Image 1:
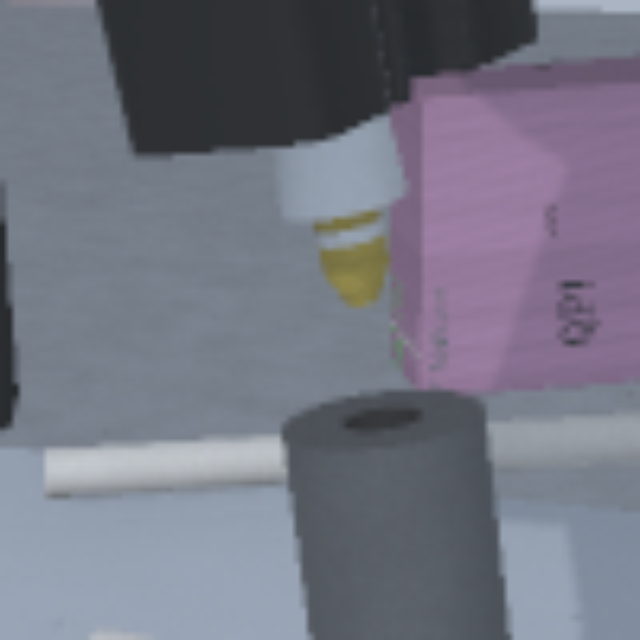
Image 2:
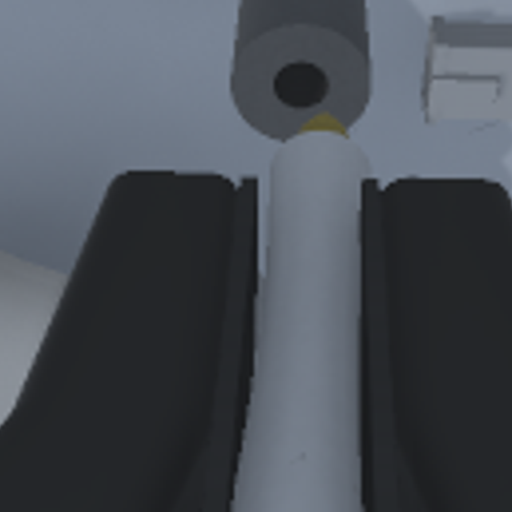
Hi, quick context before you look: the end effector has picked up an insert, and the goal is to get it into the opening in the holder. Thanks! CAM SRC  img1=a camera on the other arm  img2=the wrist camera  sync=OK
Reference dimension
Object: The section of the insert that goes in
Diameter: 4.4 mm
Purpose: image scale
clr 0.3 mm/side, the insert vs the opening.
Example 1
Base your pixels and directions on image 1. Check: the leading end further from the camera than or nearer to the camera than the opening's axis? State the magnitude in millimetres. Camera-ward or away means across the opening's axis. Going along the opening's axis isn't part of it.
3 mm further
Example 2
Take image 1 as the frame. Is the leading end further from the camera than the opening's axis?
yes
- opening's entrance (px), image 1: (382, 418)
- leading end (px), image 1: (363, 302)
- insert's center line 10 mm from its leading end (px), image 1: (334, 154)
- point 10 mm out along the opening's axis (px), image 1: (363, 270)
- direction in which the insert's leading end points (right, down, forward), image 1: [0.24, 0.93, 0.29]
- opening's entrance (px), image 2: (301, 85)
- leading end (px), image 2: (324, 122)
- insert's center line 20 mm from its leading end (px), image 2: (311, 299)
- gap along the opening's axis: 7 mm
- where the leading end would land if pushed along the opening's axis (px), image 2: (323, 71)
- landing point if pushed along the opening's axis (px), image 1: (376, 408)
